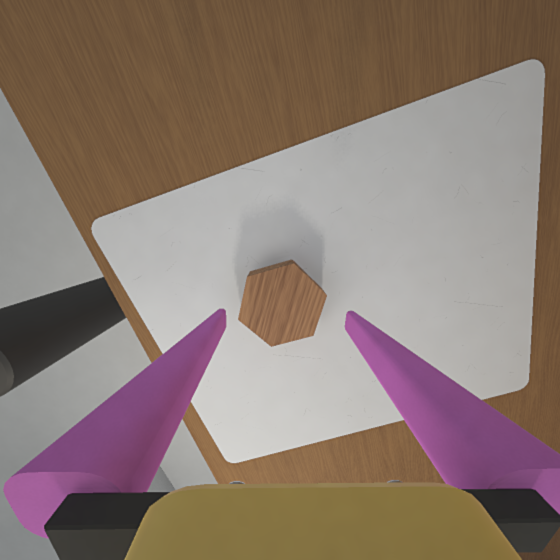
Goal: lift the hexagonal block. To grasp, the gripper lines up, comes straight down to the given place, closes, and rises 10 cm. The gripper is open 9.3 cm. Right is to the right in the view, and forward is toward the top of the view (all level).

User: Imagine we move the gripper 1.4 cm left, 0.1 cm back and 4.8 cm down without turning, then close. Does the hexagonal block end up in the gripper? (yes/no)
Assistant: no
